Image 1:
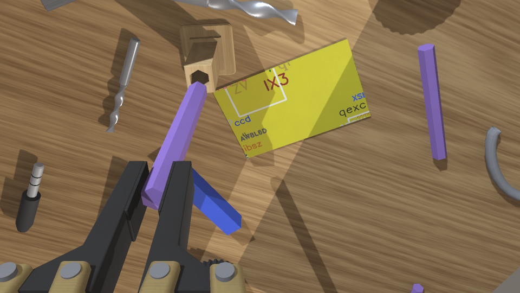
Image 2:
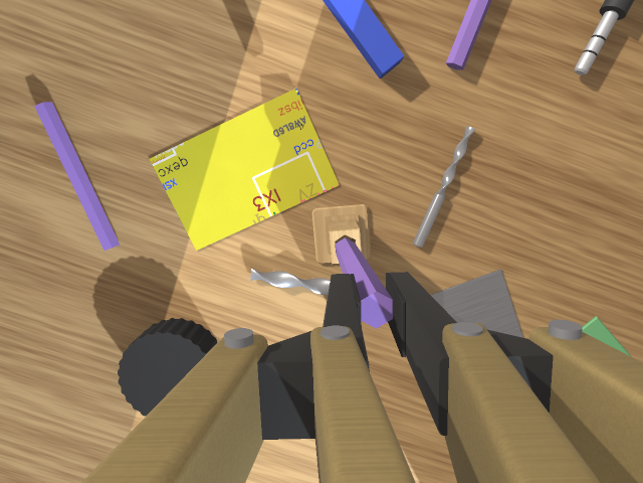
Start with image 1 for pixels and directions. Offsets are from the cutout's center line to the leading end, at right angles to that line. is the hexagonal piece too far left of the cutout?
no
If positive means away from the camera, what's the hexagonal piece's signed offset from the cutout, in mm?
+1 mm
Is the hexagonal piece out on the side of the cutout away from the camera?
Yes
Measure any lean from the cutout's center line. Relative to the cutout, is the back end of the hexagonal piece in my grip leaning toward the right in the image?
No
